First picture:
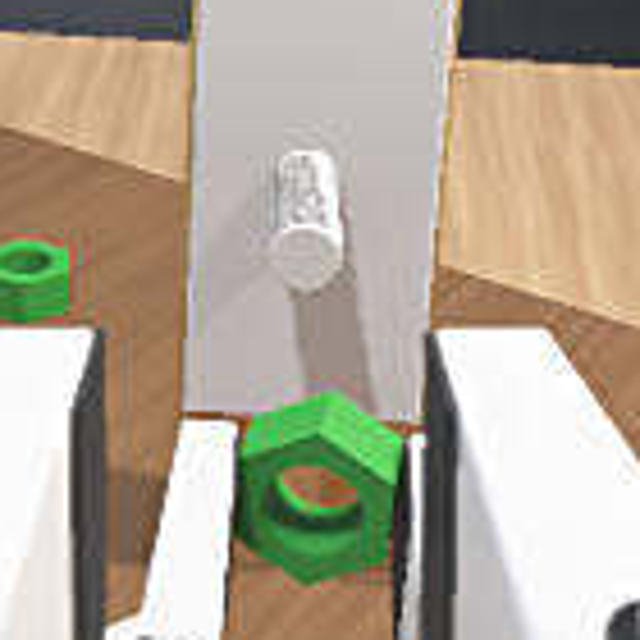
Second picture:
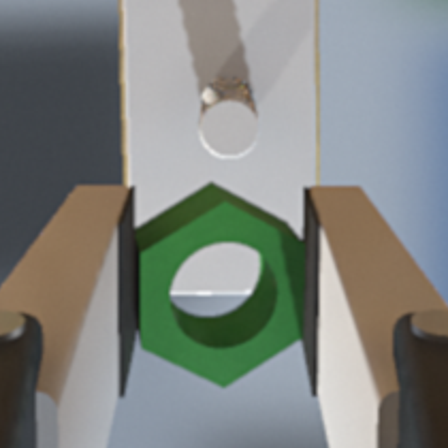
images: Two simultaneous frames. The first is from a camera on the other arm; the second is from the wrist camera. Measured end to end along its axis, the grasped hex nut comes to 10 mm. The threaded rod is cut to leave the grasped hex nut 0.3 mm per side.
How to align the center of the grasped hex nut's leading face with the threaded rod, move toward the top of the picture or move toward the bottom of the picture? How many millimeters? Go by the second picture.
up, 4 mm
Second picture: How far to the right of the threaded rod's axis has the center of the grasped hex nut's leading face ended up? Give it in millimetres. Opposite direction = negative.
-3
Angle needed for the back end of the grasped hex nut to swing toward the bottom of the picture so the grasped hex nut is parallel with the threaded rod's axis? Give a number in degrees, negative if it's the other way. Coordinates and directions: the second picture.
0.9
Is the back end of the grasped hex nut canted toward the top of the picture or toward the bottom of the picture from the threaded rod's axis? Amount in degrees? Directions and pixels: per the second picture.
up, 0.9°
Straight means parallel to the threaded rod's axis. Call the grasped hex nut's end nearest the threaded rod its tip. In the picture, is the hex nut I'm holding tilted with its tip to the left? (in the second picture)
Yes
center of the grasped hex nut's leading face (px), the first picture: (326, 464)
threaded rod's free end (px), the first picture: (304, 258)
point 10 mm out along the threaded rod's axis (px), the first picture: (304, 289)
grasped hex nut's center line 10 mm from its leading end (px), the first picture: (312, 510)
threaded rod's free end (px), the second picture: (229, 128)
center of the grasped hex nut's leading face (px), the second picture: (210, 267)
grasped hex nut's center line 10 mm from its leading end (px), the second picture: (224, 295)
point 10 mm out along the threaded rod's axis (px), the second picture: (230, 140)
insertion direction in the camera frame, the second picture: [-0.03, -0.13, 0.99]
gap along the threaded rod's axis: 65 mm
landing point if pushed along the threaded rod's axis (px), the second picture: (214, 150)
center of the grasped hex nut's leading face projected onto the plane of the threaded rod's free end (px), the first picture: (325, 235)
